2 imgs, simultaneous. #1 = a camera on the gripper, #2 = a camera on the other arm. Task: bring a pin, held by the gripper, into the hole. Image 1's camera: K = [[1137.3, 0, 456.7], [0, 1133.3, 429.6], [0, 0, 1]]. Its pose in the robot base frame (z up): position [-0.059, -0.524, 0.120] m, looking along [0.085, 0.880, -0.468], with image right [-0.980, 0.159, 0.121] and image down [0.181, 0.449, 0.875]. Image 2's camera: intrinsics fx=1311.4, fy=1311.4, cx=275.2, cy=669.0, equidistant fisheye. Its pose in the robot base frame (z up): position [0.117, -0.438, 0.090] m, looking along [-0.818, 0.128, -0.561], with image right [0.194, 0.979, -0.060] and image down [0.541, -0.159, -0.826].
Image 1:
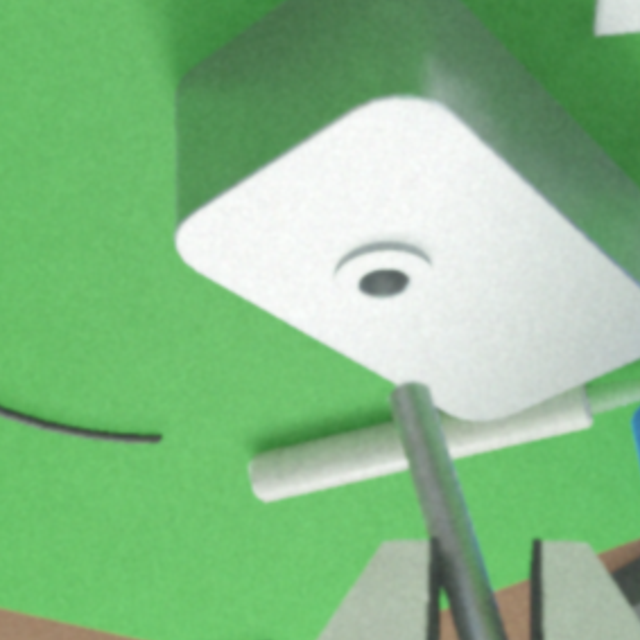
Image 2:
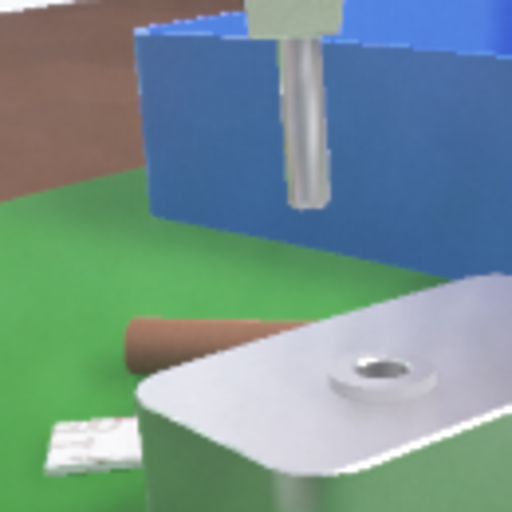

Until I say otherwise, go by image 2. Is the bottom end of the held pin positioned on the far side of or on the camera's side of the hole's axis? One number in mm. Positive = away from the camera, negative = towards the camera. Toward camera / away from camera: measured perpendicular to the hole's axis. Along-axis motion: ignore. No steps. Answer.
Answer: 1
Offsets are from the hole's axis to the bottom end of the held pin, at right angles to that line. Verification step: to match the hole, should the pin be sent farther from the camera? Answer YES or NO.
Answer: NO
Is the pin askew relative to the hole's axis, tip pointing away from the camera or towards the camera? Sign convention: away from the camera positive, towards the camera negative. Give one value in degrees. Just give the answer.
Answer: -9
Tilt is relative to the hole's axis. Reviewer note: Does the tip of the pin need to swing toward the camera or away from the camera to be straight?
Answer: The tip needs to swing 9° away from the camera.
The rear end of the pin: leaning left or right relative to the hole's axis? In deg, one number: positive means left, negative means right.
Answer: 1
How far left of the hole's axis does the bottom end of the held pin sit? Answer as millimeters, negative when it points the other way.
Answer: 8
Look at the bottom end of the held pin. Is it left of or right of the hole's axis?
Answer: left
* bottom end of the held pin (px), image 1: (407, 387)
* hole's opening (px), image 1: (384, 283)
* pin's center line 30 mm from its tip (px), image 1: (474, 611)
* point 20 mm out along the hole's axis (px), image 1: (398, 408)
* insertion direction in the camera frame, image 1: [-0.12, -0.88, 0.47]
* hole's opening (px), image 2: (381, 367)
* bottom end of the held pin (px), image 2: (309, 208)
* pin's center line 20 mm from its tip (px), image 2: (299, 51)
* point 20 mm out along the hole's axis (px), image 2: (377, 221)
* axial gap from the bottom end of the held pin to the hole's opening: 22 mm
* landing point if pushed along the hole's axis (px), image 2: (318, 368)
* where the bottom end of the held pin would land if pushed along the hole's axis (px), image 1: (390, 246)
